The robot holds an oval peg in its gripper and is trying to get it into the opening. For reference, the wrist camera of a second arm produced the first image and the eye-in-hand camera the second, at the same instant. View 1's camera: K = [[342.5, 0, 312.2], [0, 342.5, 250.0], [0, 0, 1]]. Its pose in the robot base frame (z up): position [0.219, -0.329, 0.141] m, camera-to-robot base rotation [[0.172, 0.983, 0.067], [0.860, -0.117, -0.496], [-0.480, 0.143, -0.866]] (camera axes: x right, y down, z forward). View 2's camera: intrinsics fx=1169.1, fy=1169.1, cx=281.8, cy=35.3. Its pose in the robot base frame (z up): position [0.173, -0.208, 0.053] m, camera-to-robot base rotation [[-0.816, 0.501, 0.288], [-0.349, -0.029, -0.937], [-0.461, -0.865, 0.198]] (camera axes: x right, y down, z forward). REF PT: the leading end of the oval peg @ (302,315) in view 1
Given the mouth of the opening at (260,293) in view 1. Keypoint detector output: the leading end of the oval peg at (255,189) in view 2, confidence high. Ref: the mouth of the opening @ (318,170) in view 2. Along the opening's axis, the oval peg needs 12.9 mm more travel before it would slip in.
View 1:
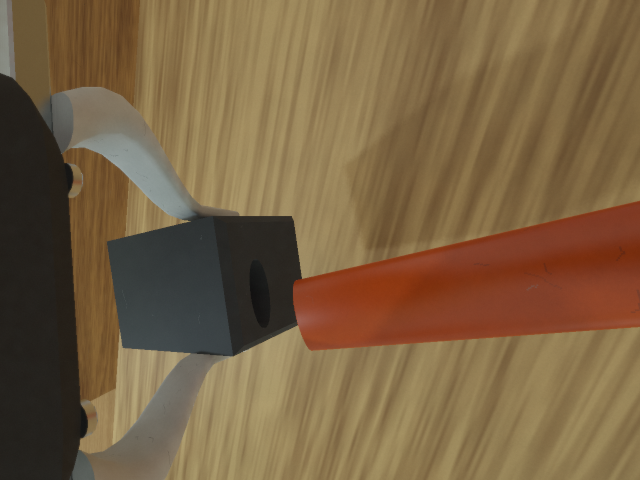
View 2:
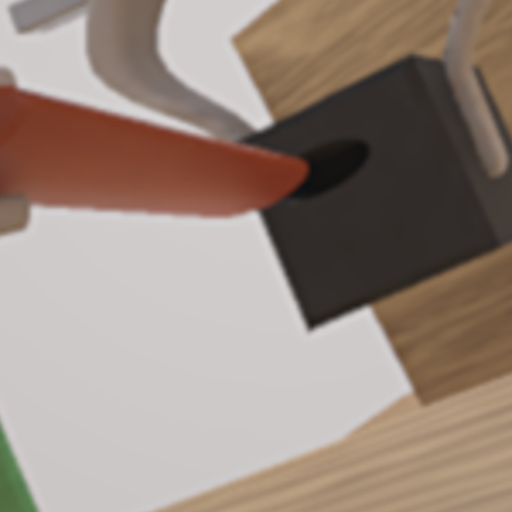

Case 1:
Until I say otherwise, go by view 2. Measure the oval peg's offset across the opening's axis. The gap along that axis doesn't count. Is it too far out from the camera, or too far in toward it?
Too far out from the camera, 5.9 mm.

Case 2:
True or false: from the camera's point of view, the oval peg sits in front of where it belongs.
False

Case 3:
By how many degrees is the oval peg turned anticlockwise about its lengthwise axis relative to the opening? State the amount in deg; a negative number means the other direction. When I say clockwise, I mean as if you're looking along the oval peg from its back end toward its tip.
-1

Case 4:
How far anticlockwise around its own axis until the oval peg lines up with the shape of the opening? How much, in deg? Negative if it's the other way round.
+1

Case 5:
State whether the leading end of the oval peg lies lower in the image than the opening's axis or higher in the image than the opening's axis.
Lower

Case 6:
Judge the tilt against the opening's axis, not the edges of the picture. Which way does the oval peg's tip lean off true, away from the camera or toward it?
Away

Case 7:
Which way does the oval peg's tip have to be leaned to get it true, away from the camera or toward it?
Toward
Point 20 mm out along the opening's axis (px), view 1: (323,289)
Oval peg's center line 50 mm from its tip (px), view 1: (532,280)
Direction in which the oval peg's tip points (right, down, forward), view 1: [-0.79, 0.23, 0.58]
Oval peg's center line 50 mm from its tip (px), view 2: (121,168)
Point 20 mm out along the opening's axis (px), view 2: (272,176)
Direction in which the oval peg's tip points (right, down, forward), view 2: [0.28, 0.17, 0.94]
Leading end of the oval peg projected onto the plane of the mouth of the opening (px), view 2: (286,184)
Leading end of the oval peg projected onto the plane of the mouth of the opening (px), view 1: (262,315)

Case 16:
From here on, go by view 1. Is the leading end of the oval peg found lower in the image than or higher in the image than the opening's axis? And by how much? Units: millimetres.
Lower, 6.0 mm

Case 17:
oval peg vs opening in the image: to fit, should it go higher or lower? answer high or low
high
